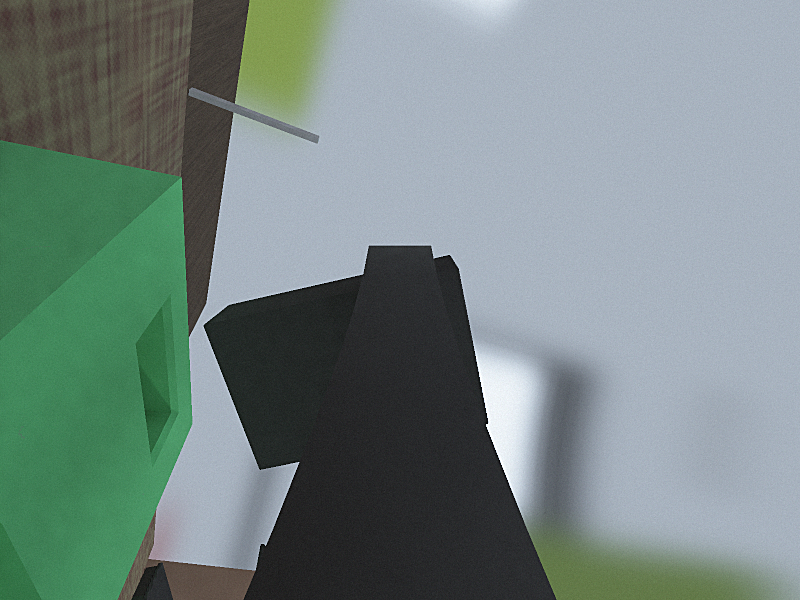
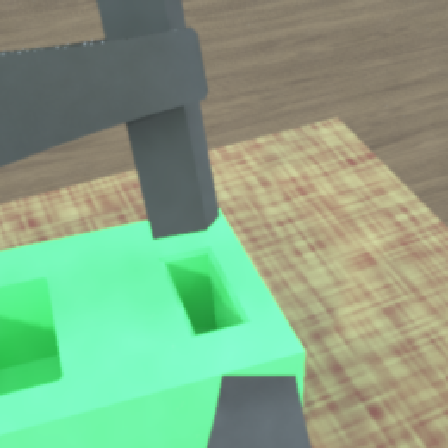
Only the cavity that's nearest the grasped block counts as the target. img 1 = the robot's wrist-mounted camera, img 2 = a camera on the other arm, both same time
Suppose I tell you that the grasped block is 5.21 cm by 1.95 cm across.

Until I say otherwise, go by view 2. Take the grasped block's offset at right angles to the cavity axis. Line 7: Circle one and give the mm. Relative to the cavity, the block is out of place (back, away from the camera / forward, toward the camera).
Back, away from the camera, 4.1 mm
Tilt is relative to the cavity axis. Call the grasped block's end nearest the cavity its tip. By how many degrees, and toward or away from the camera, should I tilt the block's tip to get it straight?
25.7 degrees, away from the camera.
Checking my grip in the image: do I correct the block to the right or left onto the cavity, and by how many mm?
Right, 1.2 mm
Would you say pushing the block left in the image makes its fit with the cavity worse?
Yes
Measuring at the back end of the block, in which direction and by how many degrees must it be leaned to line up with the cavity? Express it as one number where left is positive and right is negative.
-3.7°
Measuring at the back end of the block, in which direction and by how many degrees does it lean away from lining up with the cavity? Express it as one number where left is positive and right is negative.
+3.7°
